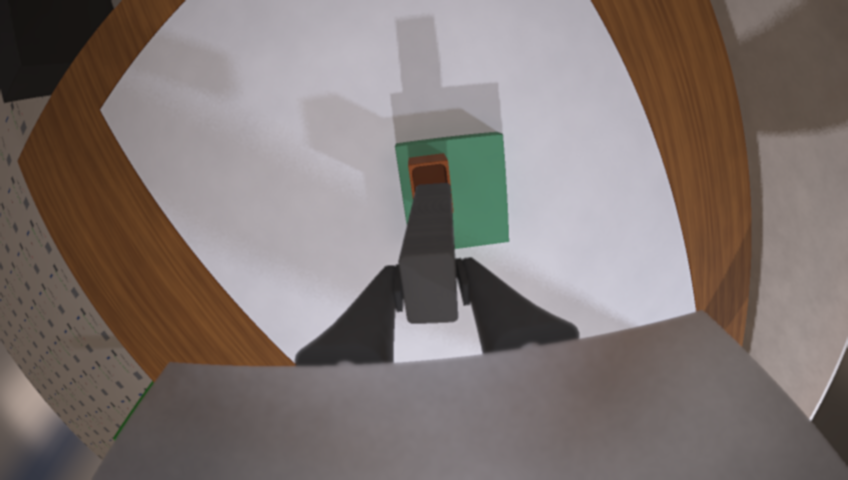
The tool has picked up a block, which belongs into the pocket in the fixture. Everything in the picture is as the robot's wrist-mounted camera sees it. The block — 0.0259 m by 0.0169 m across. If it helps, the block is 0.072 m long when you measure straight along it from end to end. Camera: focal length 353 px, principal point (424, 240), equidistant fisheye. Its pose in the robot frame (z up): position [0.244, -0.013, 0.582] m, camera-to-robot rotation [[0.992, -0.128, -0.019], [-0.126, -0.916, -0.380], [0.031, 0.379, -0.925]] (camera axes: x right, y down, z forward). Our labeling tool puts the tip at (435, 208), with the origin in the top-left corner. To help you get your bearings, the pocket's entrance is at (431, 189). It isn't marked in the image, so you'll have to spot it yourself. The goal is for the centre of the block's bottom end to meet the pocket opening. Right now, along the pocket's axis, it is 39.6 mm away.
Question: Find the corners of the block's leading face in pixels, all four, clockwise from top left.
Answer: (416, 185), (449, 183), (453, 230), (421, 232)
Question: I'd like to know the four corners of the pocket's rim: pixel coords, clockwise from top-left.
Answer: (410, 167), (445, 162), (451, 210), (417, 214)
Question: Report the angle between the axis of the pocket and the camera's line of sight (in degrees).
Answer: 14 degrees
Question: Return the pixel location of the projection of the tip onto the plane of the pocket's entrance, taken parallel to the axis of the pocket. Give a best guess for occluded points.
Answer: (431, 189)
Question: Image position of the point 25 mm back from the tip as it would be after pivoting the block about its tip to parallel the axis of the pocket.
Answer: (438, 226)
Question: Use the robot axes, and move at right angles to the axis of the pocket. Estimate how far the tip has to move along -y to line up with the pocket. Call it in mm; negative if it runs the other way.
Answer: 0
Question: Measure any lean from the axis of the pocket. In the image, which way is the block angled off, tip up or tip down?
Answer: Tip up
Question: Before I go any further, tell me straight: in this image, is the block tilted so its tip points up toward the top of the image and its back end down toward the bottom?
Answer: Yes
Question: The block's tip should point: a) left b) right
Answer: a
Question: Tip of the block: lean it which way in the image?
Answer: Left
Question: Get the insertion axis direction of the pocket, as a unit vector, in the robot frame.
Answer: [0.00, 0.00, -1.00]
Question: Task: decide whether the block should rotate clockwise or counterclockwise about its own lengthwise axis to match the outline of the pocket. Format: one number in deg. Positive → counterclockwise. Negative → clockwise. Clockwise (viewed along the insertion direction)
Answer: 2
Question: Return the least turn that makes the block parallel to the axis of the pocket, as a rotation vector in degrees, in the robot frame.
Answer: [-3, 5, 0]
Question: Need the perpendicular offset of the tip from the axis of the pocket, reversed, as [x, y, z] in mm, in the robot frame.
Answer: [0.1, -0.1, 0.0]
